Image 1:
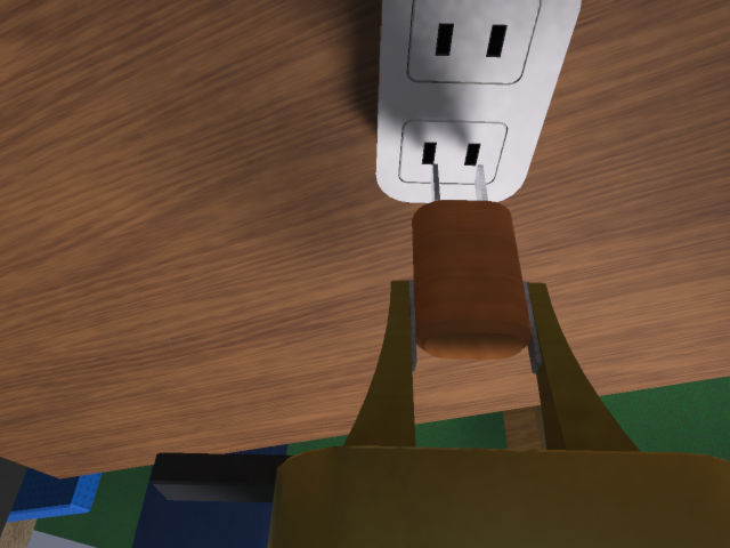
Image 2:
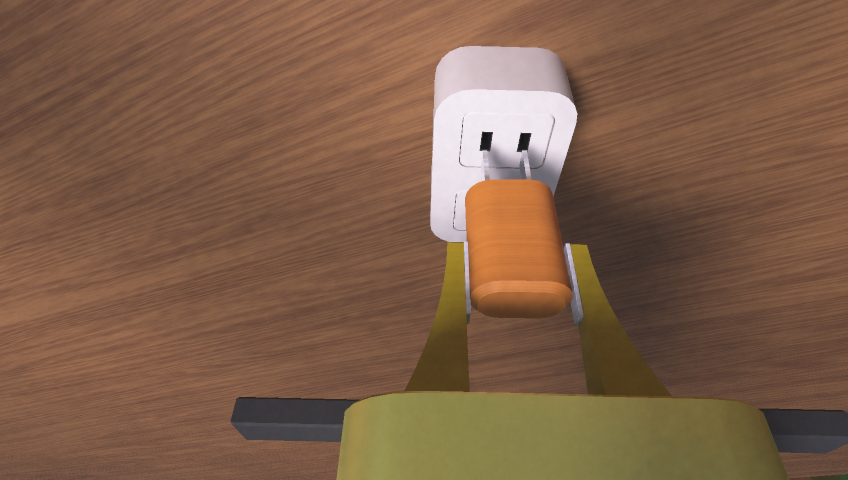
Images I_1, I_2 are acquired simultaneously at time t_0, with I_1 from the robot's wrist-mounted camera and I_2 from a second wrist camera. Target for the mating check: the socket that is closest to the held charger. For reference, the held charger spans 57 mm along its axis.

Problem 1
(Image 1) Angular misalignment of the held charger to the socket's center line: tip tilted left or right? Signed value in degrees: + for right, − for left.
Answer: 0

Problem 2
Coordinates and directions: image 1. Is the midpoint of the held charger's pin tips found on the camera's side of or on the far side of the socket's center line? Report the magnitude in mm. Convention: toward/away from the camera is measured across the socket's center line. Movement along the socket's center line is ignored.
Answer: 0 mm

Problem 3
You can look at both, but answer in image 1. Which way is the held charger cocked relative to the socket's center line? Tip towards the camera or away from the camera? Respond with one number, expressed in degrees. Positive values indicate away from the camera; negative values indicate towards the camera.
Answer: -1

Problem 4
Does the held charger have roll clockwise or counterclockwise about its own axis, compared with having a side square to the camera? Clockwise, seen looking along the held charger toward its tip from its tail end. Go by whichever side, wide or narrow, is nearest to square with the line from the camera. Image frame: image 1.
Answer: clockwise

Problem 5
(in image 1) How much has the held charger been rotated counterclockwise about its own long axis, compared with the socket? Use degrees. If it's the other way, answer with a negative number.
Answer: 1
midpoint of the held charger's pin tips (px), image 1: [456, 171]
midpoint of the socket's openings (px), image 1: [450, 154]
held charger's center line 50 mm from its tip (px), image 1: [471, 321]
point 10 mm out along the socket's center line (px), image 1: [453, 177]
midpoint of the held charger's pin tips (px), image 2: [503, 157]
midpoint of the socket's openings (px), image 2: [505, 142]
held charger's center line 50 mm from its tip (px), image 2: [518, 283]
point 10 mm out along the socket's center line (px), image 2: [507, 162]
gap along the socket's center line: 7 mm
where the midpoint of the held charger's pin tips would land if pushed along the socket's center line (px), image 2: [501, 142]
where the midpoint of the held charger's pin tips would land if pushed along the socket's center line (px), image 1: [454, 154]

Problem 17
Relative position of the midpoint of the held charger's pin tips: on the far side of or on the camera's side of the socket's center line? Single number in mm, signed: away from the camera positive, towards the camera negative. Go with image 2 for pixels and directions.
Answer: 0
